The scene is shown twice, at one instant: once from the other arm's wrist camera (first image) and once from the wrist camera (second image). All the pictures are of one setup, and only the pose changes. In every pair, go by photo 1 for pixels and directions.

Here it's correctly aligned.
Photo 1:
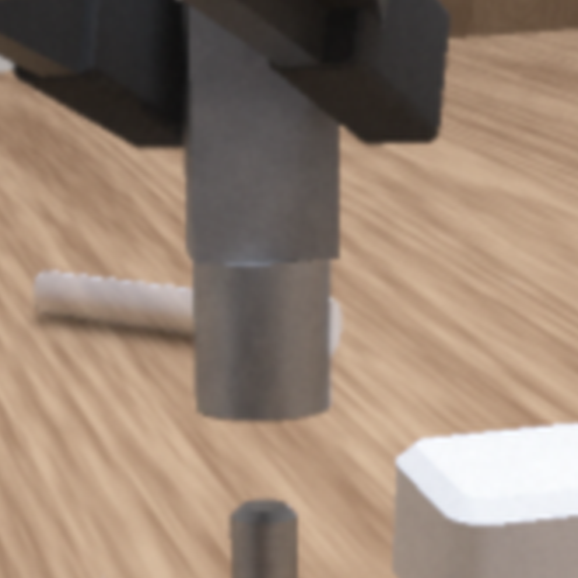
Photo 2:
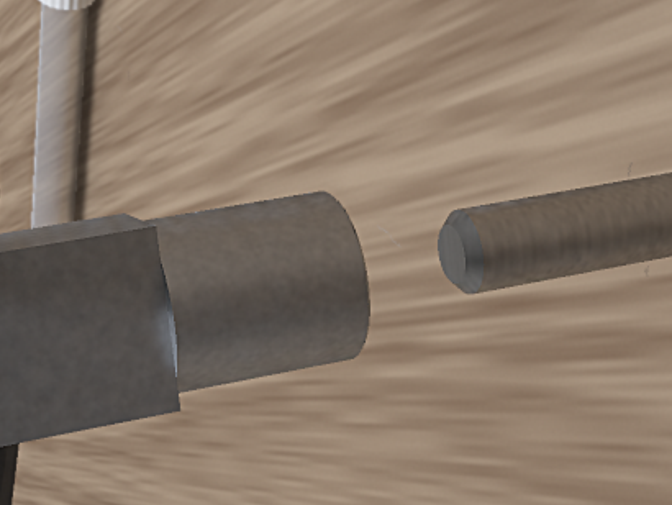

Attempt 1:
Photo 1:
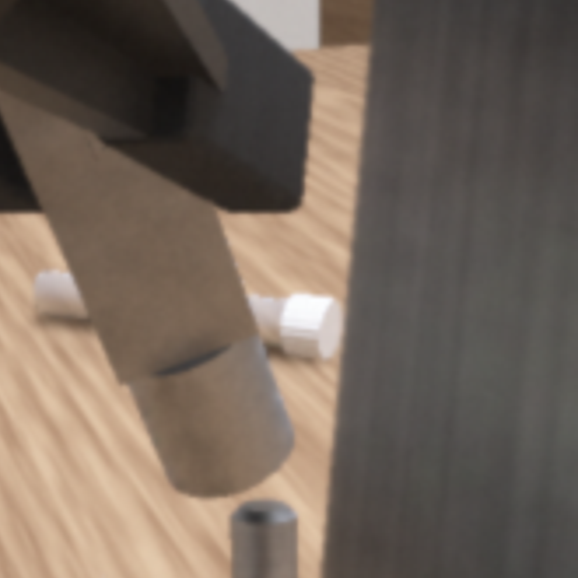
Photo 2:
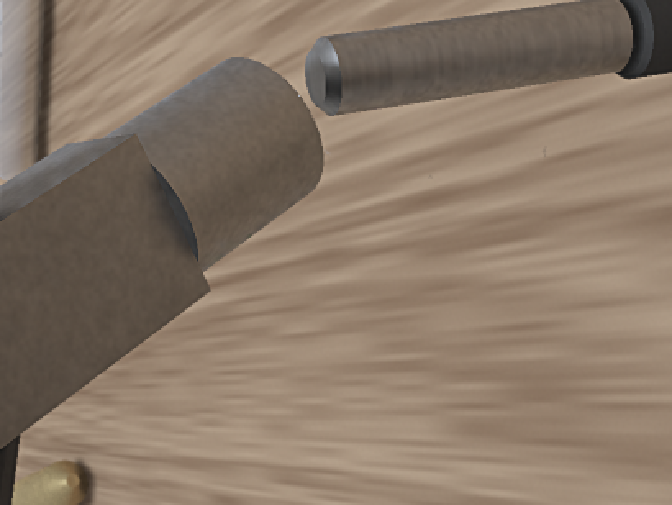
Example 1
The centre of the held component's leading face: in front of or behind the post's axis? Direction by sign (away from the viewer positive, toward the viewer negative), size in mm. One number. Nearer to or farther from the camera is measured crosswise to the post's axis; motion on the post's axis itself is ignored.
-2
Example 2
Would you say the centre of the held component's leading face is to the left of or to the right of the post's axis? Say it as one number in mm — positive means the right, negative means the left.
-4

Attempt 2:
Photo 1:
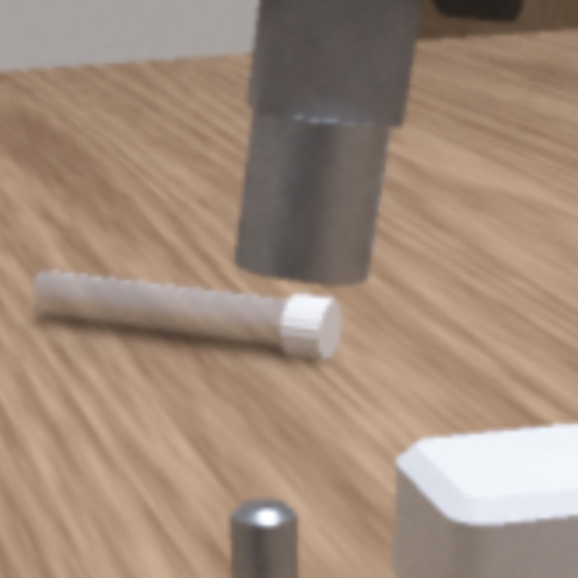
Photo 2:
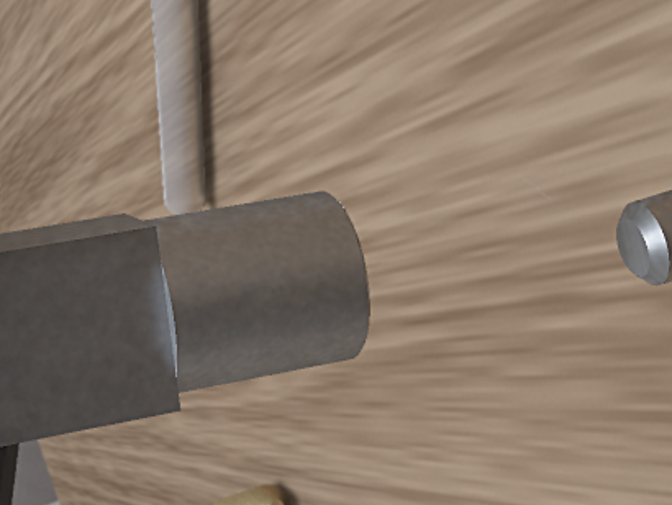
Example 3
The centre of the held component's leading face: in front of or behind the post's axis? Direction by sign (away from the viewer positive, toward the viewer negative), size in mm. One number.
4
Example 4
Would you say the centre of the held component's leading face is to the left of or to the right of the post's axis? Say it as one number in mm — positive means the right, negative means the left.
4

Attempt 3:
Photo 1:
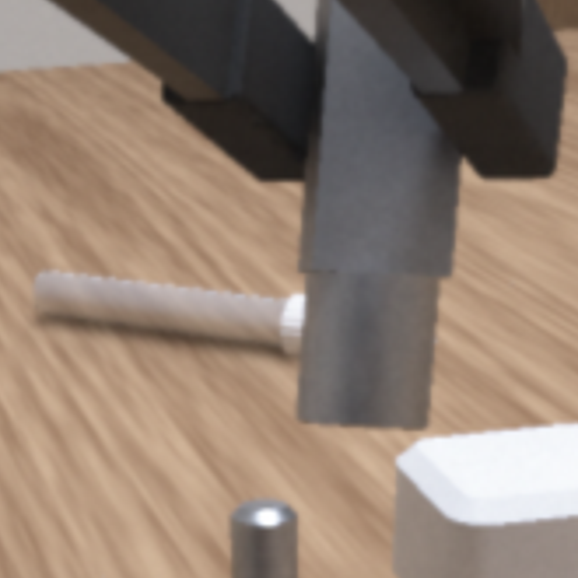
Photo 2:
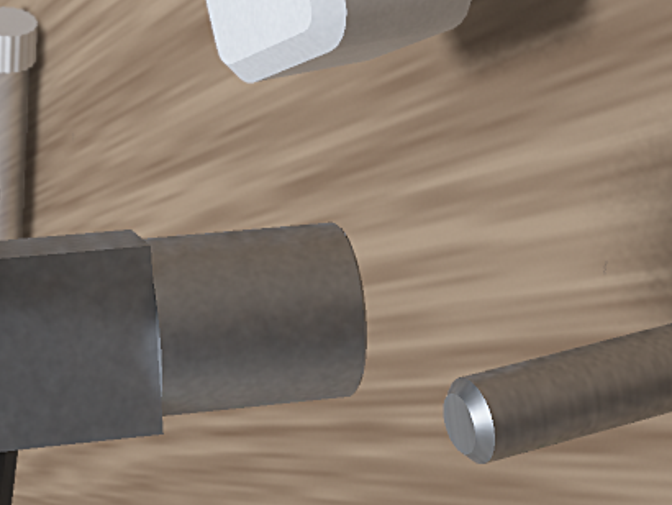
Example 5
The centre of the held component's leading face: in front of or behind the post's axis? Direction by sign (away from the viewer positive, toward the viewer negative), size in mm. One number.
5
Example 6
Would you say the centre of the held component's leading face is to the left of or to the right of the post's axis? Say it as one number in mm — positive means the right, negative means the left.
11

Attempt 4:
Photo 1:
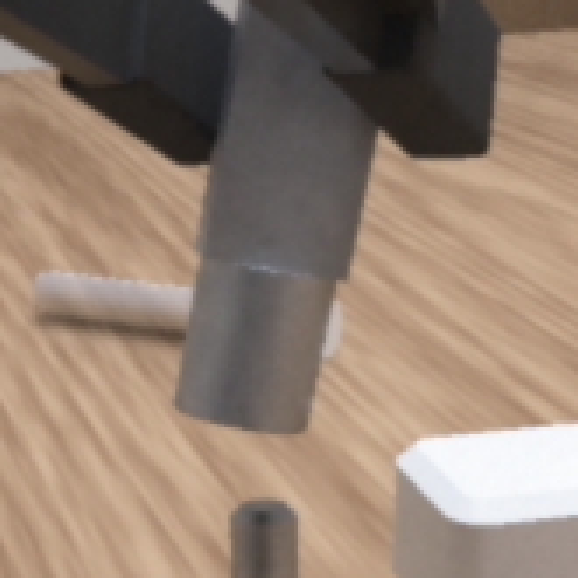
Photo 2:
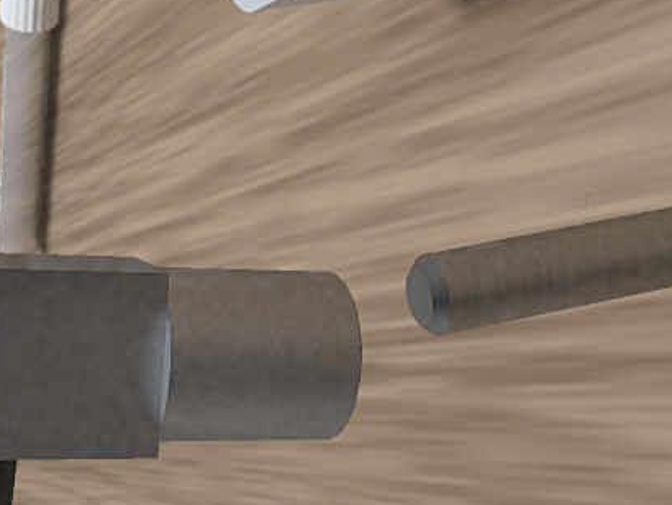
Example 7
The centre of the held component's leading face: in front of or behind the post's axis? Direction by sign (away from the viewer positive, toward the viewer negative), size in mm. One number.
-3
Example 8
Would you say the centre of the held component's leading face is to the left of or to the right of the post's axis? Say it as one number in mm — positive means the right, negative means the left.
-3
